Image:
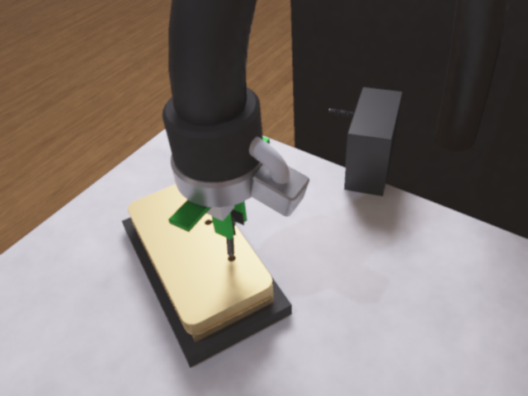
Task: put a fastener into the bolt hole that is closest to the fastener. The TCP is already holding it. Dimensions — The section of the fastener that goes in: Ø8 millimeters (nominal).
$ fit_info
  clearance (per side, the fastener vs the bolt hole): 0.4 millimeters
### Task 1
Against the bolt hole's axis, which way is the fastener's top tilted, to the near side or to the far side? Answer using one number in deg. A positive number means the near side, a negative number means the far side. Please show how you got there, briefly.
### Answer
If it were straight, the fastener would be seen about 39° from end-on
It's seen about 38° from end-on
Its top leans 39 - 38 = 1° to the near side, so its tip points to the far side
Final answer: 1
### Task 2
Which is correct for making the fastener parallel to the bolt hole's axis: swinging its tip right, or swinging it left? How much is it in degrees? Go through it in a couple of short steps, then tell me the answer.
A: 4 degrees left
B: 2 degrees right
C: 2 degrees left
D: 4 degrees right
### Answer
Tip at [230, 253]
20 mm back along its center line: [230, 239]
If it were straight, that would be at [228, 239]
The difference has a component of 1.6 px right
At about 1.08 px/mm, that's 1.6 / 1.08 = 1.5 mm
Its top leans asin(1.5 / 20) = 4° that way, so its tip points left
Final answer: D
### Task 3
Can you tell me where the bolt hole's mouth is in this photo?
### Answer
[231, 258]
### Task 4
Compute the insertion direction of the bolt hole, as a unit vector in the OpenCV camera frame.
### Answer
[0.07, 0.70, 0.71]
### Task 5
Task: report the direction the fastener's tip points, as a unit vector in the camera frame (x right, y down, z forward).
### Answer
[-0.01, 0.70, 0.72]
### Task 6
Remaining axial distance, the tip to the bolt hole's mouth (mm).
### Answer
8.1 mm
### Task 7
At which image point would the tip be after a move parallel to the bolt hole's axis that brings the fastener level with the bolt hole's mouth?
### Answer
[231, 258]
